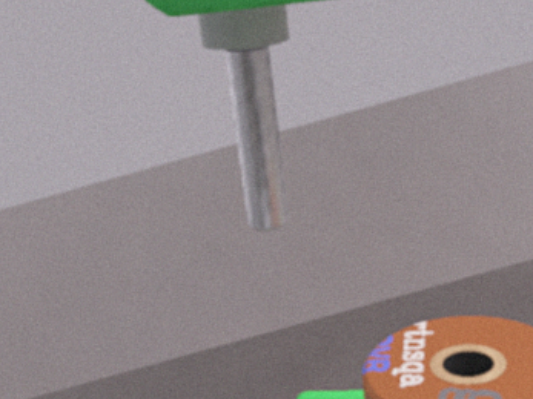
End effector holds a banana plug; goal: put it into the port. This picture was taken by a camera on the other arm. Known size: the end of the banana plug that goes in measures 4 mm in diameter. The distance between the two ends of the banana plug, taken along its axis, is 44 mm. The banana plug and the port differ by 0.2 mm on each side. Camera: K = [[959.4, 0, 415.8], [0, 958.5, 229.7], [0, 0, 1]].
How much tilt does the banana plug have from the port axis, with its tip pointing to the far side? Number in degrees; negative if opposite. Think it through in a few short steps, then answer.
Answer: Tip at [269, 226]
10 mm back along its center line: [256, 127]
If it were straight, that would be at [258, 127]
The difference has a component of 0.9 px to the far side
At about 3.16 px/mm, that's 0.9 / 3.16 = 0.3 mm
Its back end leans asin(0.3 / 10) = 2° that way, so its tip points to the near side
Answer: -2
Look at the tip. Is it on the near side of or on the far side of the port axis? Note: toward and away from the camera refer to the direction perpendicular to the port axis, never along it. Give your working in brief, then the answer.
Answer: Tip at [269, 226], port at [468, 364]
Gap along the axis ≈ 6.9 mm
Pushed straight in, it lands at [276, 289]
Its miss has a component of 88.7 px to the far side
Scale that way ≈ 5.16 px/mm
Offset = 88.7 / 5.16 = 17.2 mm
Answer: Far side
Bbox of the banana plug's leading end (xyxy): [255, 221, 283, 231]
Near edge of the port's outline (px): [471, 377]
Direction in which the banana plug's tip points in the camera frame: [0.06, 0.93, 0.37]
